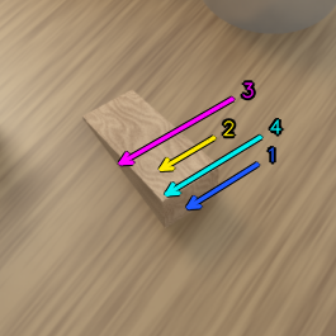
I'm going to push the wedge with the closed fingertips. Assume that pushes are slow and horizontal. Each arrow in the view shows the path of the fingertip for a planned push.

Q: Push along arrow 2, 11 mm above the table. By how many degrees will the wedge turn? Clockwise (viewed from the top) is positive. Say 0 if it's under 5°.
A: 17
